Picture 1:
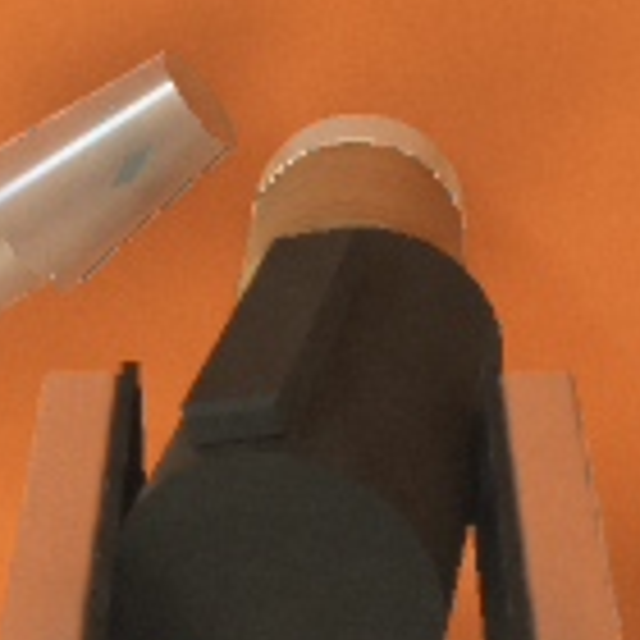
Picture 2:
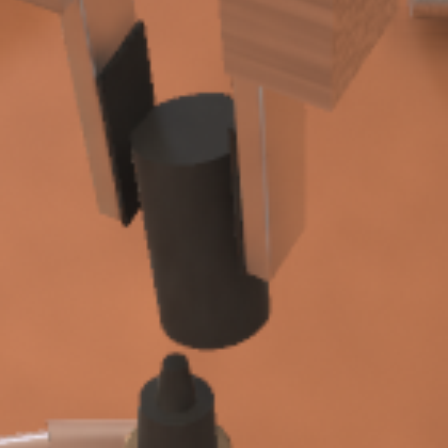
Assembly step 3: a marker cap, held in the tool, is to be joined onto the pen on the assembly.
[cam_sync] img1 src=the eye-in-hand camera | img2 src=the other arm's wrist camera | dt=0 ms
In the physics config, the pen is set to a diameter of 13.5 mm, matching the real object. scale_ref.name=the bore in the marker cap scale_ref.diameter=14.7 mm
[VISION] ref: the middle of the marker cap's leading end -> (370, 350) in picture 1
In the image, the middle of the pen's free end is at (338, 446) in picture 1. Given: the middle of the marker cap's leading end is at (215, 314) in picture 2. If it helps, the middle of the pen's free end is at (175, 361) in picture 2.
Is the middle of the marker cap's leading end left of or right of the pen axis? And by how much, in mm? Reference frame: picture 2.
6 mm right
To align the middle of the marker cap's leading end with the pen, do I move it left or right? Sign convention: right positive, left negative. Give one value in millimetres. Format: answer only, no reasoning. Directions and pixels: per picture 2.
-6
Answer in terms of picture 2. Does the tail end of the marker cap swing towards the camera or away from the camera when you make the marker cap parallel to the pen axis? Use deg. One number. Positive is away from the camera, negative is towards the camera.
-3.3
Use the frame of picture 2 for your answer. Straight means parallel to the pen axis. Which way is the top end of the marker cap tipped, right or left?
It's tipped left.
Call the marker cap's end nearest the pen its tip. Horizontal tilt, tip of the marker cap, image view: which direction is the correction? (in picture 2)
Left
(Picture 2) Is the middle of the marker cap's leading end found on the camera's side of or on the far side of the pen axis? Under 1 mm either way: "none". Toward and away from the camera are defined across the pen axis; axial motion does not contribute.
Far side
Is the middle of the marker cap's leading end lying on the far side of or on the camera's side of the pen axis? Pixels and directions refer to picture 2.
Far side
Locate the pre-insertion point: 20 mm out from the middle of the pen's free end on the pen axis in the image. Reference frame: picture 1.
(324, 594)
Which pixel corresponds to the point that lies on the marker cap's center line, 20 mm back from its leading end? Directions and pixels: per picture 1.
(317, 491)
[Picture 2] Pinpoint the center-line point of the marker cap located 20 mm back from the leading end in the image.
(201, 206)
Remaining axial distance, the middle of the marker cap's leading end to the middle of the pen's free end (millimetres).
4 mm
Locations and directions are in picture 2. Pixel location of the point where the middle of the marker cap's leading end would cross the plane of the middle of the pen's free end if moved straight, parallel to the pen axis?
(215, 332)
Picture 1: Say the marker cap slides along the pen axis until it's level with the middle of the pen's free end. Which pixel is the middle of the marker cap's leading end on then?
(372, 328)
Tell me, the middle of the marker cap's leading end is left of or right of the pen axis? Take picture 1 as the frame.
Right
